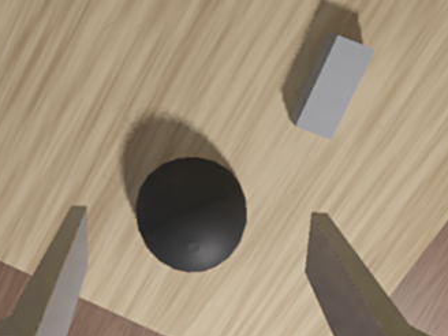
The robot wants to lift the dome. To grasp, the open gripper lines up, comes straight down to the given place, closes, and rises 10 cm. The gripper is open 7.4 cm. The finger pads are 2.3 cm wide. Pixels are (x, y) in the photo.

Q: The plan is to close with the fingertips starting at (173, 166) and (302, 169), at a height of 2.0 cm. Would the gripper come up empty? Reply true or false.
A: true
